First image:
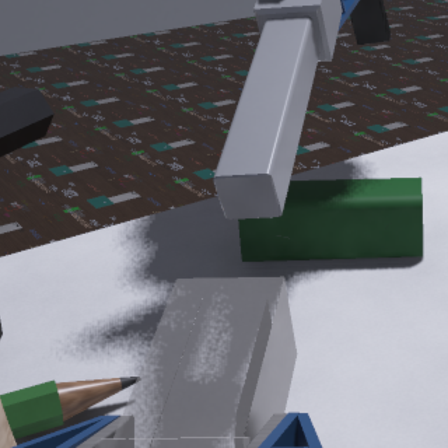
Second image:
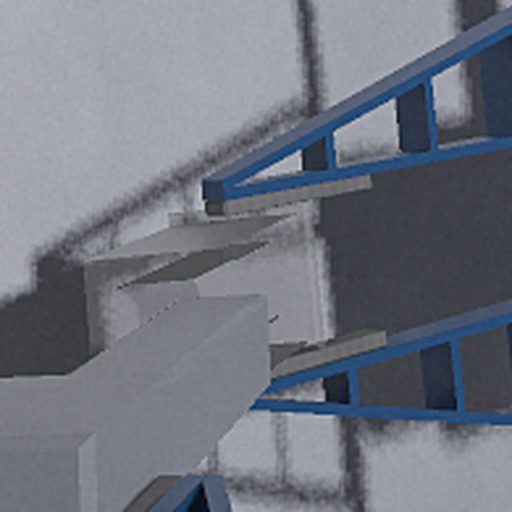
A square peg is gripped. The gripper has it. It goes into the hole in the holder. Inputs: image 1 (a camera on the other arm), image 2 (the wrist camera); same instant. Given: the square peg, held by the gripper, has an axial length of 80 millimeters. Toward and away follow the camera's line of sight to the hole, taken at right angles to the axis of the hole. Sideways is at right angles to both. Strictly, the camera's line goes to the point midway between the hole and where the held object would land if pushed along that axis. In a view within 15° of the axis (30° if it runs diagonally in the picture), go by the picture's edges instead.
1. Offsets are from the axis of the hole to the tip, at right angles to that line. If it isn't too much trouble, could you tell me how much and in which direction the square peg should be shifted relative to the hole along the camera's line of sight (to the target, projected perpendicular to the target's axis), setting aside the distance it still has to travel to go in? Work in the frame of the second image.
13.2 mm away from the camera
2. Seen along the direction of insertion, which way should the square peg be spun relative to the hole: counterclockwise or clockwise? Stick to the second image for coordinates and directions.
It should be spun counterclockwise.
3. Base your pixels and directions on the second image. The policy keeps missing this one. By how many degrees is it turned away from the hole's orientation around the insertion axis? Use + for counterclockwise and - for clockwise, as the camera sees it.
-3°
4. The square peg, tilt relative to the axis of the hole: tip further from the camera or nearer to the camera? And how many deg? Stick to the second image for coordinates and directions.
further, 6 degrees
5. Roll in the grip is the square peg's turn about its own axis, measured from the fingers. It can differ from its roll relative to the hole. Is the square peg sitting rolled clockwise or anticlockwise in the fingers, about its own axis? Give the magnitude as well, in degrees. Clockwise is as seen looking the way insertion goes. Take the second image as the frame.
anticlockwise, 4 degrees
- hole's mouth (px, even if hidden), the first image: x=238, y=317
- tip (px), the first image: x=247, y=198
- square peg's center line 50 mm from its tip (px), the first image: x=289, y=50
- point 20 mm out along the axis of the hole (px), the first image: x=260, y=246
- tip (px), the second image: x=223, y=343
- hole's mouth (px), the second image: x=158, y=328
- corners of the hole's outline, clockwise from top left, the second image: x=112, y=287, x=197, y=279, x=205, y=369, x=120, y=376
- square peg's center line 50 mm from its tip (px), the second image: x=104, y=446
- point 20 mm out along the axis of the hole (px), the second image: x=98, y=361
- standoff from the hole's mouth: 16.8 mm
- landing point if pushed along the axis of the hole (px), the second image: x=265, y=316
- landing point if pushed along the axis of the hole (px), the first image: x=227, y=256
